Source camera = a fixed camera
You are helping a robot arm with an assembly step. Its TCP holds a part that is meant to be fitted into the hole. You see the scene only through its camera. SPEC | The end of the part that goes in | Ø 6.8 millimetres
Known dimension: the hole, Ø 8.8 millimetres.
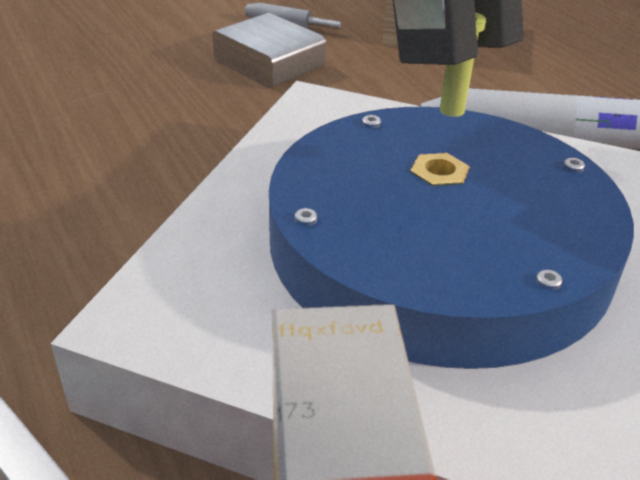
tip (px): (451,110)
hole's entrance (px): (440,167)
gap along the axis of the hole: 16 mm
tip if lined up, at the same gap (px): (448,116)
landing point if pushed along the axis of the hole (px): (443,160)
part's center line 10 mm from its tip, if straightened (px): (457,76)
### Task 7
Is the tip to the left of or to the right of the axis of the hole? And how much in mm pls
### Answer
1 mm right
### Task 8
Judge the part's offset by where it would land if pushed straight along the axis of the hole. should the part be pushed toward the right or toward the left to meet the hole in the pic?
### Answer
toward the left
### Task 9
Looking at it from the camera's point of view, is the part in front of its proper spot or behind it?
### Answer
behind
